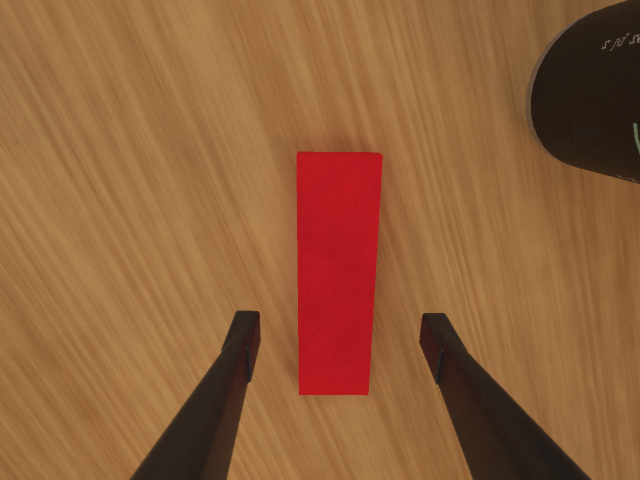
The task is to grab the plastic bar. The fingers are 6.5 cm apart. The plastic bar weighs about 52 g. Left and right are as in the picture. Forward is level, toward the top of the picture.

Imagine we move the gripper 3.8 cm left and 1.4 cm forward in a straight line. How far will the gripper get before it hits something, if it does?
All the way
